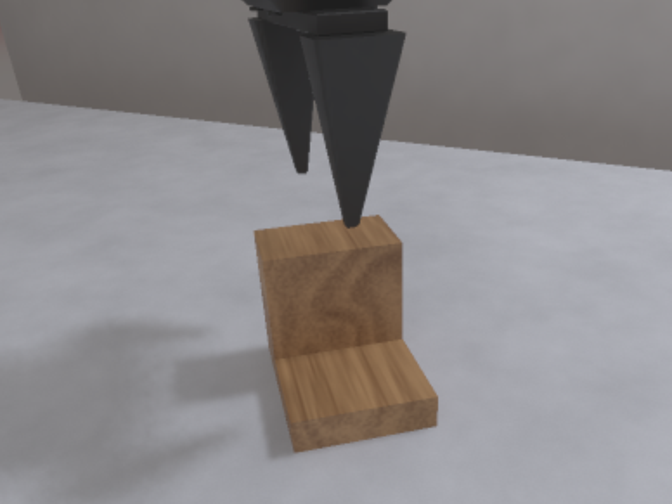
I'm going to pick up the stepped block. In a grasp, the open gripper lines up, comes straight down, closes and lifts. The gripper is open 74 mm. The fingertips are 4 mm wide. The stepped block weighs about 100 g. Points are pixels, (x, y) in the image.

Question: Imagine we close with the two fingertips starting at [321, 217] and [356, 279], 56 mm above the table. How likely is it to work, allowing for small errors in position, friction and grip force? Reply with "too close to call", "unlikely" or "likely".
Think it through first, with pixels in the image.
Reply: Way in: clear.
The fingers overlap it by 5 mm from their tips.
Width at the pads: 35 mm
Once gripped, the pads press on it head-on.
Weight: about 100 g
Center of mass: [334, 320], 11 mm horizontally from the middle of where it's gripped
The pads can hold that.
Answer: likely
